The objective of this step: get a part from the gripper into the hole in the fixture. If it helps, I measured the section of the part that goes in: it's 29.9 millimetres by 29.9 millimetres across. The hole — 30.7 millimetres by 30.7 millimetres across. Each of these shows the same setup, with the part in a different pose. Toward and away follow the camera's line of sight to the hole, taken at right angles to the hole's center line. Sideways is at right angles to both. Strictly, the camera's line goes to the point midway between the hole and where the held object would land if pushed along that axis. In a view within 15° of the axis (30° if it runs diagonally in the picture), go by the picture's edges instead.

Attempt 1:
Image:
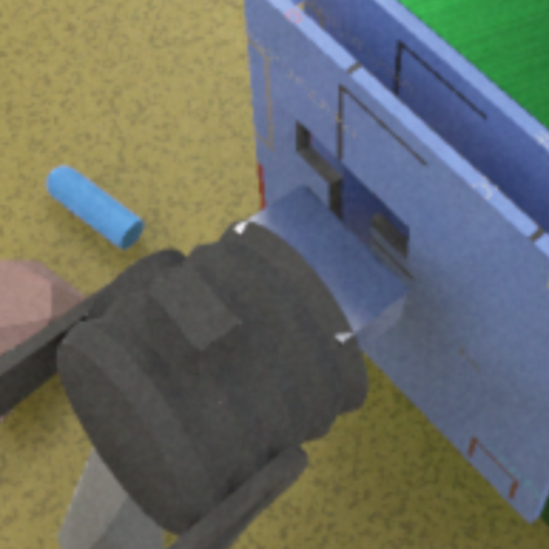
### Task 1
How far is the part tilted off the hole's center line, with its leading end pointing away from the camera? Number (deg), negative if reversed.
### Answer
8

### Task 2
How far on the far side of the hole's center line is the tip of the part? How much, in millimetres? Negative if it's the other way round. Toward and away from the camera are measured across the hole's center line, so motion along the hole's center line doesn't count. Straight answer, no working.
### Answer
-3.4

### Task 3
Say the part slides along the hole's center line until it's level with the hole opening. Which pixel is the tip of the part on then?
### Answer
(383, 247)

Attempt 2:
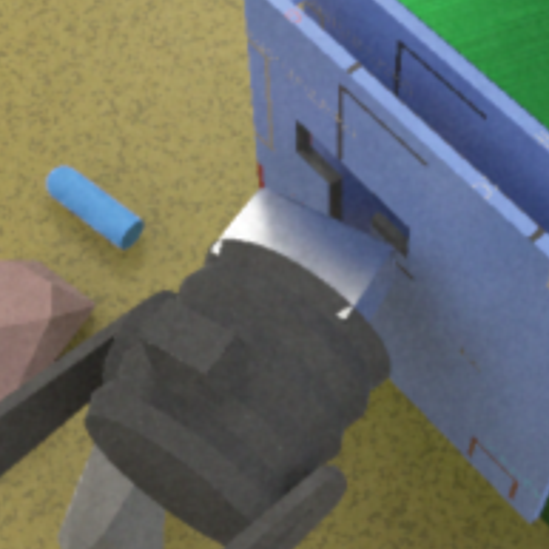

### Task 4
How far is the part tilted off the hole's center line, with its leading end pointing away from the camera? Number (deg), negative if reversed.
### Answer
7

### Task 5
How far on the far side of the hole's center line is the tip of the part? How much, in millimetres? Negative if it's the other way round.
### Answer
-2.1

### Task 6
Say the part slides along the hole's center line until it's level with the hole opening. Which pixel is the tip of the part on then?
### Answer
(369, 231)

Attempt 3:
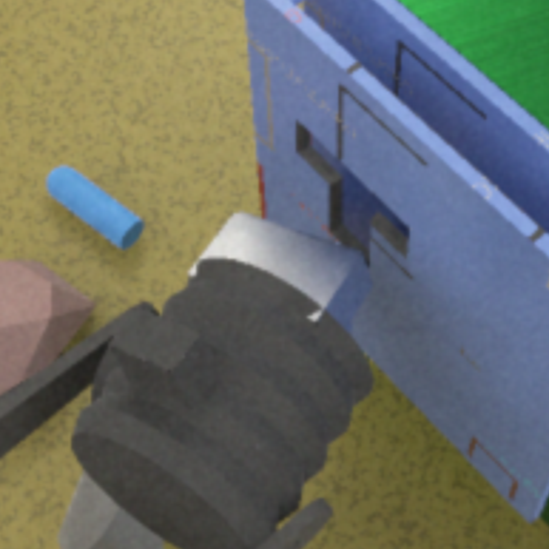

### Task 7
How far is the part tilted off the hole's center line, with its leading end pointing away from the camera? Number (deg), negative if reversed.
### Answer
10

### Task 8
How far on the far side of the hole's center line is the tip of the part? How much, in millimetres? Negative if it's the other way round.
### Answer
4.6

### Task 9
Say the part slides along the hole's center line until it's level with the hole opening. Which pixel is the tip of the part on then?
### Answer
(361, 240)

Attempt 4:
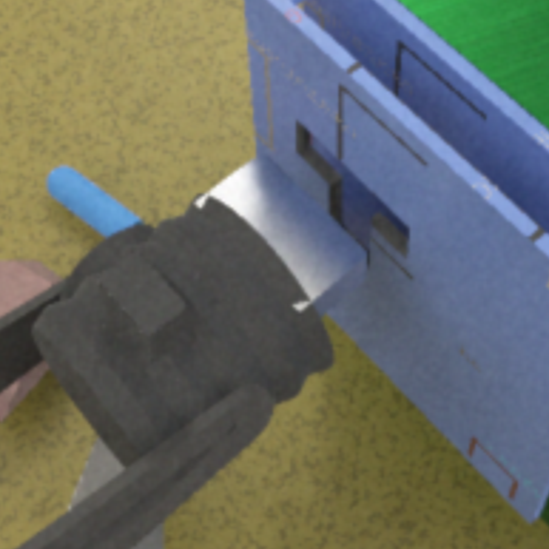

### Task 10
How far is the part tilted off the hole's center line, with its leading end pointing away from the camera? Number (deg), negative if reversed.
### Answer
0

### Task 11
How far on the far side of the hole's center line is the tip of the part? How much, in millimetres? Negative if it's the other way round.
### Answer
-0.2

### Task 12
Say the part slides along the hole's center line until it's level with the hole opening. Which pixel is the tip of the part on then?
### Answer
(349, 211)

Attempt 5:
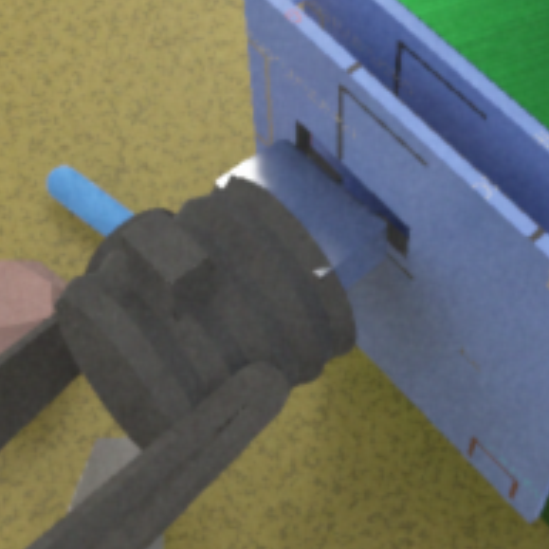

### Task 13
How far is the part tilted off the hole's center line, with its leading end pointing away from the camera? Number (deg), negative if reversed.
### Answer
4

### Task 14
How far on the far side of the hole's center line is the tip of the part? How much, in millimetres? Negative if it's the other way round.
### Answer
0.2

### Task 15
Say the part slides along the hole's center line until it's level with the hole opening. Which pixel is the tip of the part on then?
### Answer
(350, 214)

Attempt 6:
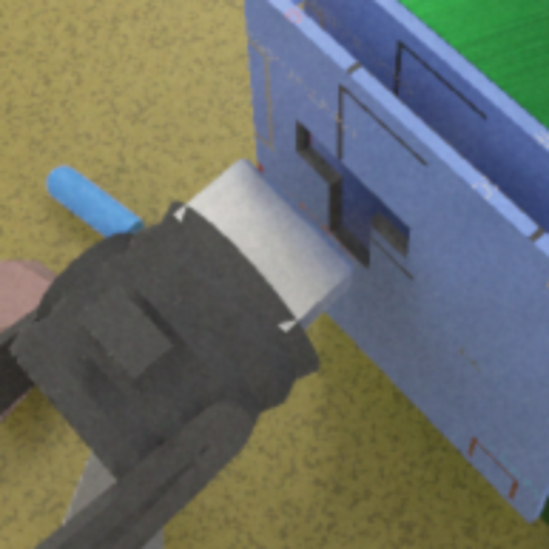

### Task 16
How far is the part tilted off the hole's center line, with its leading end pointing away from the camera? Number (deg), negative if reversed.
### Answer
-4

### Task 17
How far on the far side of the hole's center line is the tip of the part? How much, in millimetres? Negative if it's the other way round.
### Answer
-5.5

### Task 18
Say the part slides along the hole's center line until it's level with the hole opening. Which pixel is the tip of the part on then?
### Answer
(349, 197)

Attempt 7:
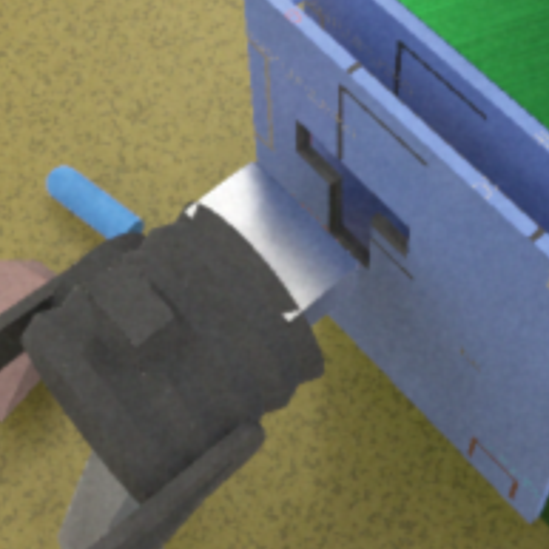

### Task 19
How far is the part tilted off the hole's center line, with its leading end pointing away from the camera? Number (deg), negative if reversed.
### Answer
0

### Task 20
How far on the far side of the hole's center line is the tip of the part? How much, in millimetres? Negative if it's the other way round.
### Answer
0.0

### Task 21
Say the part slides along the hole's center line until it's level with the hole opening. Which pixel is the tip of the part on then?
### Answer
(349, 213)

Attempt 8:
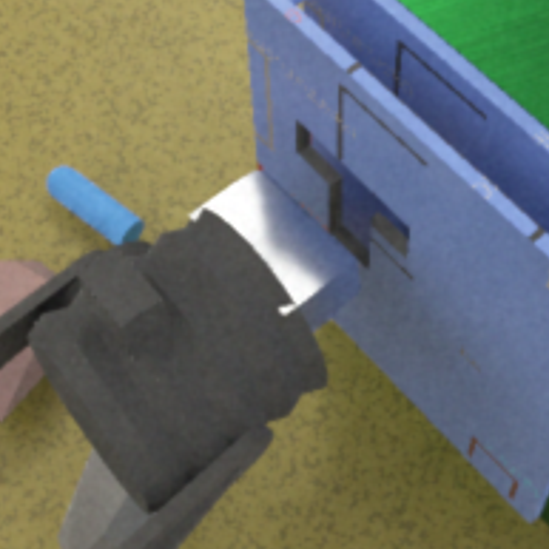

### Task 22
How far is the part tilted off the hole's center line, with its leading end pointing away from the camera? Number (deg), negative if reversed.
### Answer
-1

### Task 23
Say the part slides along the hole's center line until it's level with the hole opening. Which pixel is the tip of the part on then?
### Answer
(357, 223)
